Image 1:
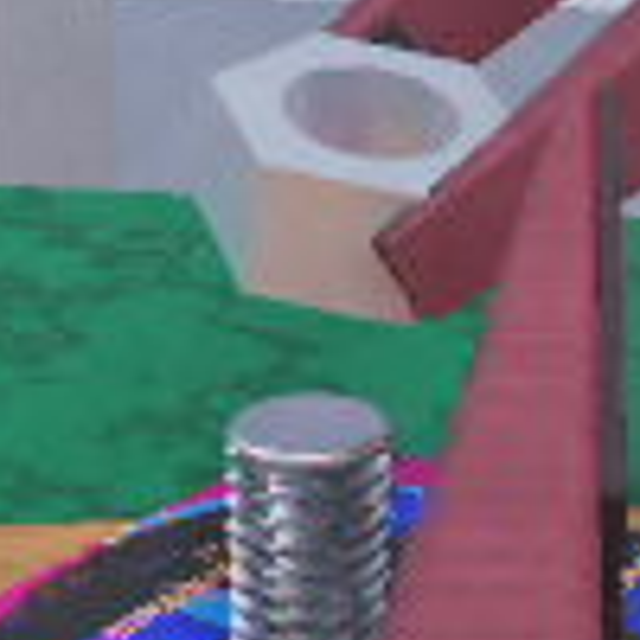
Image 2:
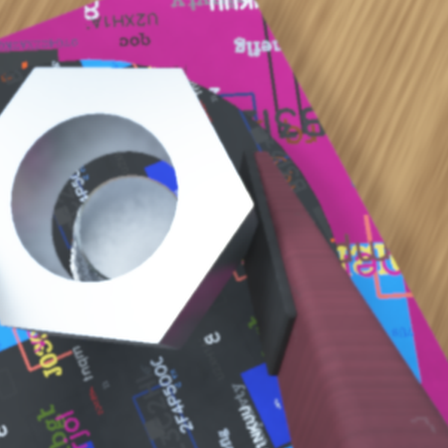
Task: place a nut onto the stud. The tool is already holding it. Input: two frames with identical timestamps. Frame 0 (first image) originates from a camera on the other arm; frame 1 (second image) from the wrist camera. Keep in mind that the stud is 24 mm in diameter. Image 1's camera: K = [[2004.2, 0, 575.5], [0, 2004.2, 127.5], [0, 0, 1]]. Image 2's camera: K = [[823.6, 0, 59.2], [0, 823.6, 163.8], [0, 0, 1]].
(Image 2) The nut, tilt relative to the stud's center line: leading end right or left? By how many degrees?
16.9° right
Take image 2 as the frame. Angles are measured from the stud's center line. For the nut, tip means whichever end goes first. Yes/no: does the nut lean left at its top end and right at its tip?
yes
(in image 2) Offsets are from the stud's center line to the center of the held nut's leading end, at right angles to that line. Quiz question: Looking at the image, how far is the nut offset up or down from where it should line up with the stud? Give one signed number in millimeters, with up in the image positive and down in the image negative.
-4.7 mm
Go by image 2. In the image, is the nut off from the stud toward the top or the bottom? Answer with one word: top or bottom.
bottom
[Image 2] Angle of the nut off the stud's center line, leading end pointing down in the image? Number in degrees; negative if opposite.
-0.4
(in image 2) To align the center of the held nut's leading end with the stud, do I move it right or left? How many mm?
4.5 mm right
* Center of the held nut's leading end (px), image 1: (350, 235)
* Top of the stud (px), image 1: (307, 423)
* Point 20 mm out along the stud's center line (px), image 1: (306, 293)
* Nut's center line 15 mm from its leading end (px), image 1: (365, 144)
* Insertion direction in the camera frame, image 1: [-0.03, 0.96, 0.26]
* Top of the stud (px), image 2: (133, 230)
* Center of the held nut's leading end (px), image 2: (123, 223)
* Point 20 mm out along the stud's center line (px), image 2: (144, 207)
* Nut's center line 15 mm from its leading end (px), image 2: (101, 203)
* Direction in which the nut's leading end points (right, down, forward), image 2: [0.29, 0.26, 0.92]
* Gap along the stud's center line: 29.2 mm
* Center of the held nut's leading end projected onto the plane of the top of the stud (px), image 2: (111, 253)
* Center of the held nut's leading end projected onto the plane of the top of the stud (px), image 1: (351, 427)
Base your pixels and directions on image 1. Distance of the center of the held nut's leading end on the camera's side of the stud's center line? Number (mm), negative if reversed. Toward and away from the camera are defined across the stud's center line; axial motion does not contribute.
1.9
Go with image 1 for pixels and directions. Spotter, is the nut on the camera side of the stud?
Yes
